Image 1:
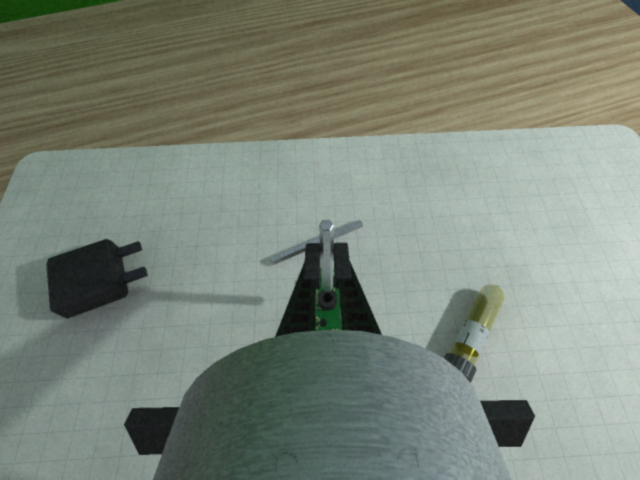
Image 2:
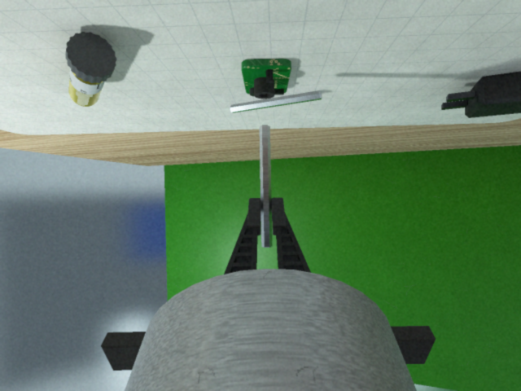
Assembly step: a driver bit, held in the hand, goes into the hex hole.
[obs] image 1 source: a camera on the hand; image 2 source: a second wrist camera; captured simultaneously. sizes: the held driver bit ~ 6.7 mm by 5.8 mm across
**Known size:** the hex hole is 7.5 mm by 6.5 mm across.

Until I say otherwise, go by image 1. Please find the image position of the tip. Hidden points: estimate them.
(327, 287)
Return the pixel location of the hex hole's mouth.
(327, 297)
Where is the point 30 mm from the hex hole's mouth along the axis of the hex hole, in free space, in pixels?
(327, 280)
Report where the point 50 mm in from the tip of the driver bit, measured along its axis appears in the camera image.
(326, 250)
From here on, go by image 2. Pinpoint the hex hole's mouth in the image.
(264, 95)
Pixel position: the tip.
(264, 126)
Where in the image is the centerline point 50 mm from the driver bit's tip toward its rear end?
(266, 206)
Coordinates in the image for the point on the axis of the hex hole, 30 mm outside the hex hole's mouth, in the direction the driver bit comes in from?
(265, 144)
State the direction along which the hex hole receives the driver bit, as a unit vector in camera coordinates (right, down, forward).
[-0.02, -1.00, -0.02]
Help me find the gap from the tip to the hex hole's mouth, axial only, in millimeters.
18.7 mm
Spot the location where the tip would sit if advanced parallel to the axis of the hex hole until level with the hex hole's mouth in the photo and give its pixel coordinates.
(264, 95)
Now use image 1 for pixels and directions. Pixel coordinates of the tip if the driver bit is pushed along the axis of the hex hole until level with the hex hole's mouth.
(327, 297)
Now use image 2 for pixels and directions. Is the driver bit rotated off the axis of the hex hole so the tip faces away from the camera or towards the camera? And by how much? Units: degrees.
0 degrees
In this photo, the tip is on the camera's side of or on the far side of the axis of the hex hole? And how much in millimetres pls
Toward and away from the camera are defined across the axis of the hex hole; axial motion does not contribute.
far side, 0.1 mm
